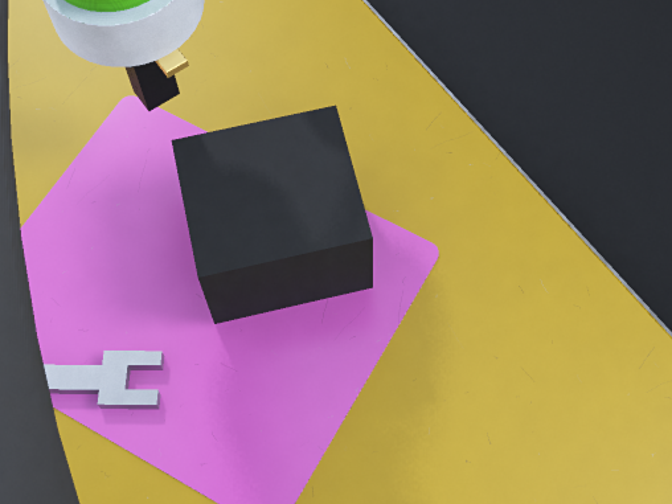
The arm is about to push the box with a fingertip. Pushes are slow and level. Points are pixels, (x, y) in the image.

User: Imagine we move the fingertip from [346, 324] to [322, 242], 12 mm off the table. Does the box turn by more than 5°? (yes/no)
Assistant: yes
